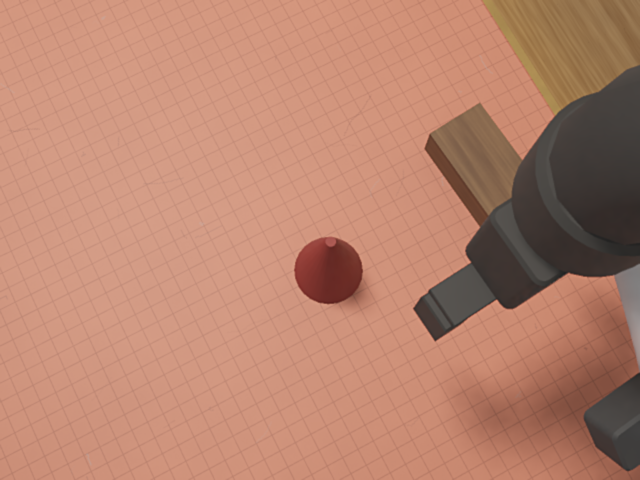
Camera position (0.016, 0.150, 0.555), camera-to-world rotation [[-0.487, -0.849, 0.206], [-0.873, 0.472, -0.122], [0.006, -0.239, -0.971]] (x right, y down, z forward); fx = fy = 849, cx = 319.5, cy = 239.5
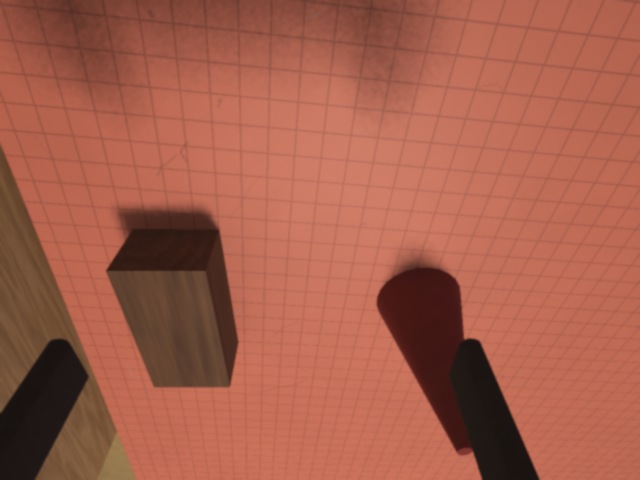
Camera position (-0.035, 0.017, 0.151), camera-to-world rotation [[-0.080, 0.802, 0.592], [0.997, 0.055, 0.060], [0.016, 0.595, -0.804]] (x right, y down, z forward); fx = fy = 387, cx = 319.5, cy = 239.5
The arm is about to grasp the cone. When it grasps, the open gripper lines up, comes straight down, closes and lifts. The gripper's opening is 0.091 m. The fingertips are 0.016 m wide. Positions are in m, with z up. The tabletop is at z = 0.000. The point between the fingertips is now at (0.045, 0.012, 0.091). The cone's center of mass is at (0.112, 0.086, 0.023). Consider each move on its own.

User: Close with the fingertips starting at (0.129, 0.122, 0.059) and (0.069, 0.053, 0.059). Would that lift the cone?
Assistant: No

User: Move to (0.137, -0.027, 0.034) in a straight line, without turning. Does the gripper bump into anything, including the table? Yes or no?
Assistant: No

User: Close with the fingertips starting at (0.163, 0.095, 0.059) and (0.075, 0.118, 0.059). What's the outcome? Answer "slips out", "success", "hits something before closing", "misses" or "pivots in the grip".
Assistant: misses

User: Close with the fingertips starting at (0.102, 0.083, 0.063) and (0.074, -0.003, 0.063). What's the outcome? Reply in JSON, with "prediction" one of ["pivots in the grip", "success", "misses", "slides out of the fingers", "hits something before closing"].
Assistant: {"prediction": "hits something before closing"}

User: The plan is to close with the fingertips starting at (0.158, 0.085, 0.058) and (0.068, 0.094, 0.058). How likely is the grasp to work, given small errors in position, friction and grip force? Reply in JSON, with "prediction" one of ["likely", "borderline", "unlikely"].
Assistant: {"prediction": "likely"}

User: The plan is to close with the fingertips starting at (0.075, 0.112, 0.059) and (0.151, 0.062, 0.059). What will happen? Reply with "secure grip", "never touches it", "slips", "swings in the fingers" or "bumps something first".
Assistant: secure grip

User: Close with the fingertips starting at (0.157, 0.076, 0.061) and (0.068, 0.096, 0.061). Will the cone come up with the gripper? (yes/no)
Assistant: yes

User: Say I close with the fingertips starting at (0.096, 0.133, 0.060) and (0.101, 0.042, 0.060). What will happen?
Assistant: A finger catches its edge, and pushes it aside.

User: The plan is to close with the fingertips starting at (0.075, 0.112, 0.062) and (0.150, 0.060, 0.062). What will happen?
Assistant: It's held firmly, and lifts cleanly.

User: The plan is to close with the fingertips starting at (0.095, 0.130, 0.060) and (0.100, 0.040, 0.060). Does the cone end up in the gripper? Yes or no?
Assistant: No

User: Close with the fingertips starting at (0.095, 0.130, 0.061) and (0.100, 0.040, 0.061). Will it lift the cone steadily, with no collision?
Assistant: No.
